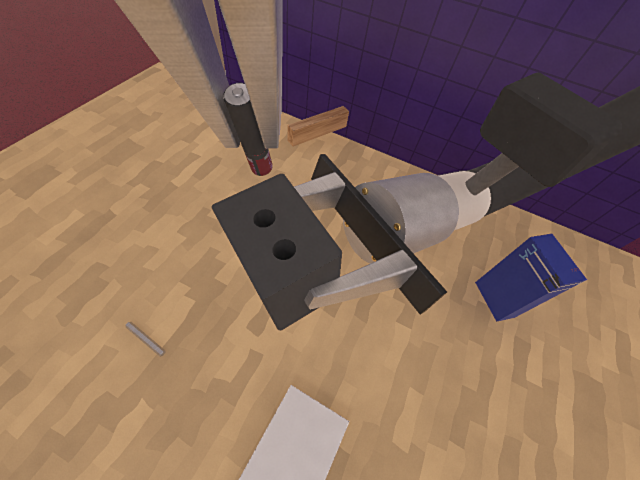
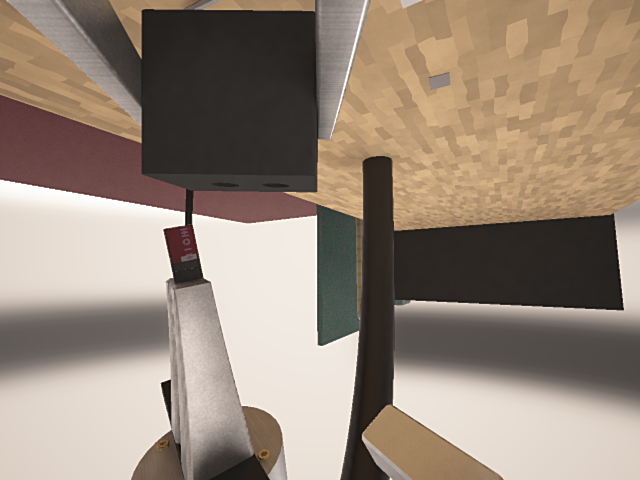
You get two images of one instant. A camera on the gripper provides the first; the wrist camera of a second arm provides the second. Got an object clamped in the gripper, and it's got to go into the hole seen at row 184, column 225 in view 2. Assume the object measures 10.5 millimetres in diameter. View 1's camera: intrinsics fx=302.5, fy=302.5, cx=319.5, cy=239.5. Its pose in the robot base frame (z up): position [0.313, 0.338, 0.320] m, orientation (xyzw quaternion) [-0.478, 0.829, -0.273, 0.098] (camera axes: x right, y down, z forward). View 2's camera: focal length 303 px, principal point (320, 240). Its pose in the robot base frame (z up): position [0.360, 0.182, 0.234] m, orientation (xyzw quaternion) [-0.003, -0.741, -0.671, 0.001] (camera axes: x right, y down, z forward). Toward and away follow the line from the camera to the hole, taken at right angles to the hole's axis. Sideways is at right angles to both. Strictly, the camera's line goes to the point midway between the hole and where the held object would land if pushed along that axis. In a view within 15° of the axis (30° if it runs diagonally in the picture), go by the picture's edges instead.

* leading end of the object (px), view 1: (261, 166)
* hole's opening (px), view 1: (264, 218)
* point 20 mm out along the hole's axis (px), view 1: (256, 192)
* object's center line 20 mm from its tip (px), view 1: (253, 139)
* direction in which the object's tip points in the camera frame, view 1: [0.00, 0.34, 0.94]
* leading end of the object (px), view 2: (178, 226)
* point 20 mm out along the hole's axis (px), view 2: (224, 233)
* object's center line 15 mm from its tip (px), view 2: (186, 264)
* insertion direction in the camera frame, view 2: [0.01, -1.00, -0.02]
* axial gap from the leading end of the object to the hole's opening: 17 mm
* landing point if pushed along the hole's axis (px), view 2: (178, 180)
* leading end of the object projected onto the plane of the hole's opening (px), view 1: (267, 190)

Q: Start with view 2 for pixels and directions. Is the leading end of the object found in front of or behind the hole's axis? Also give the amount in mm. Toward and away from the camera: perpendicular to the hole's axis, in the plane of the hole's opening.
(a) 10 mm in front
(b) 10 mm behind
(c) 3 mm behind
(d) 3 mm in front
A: d

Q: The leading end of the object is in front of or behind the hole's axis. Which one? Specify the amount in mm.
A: 3 mm in front

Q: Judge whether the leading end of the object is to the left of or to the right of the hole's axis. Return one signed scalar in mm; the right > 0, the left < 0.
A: -17

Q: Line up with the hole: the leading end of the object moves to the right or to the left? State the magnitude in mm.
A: 17 mm right

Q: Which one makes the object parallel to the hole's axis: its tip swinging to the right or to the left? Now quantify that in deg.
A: 11° right

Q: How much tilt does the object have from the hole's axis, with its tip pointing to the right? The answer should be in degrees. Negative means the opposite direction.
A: -11
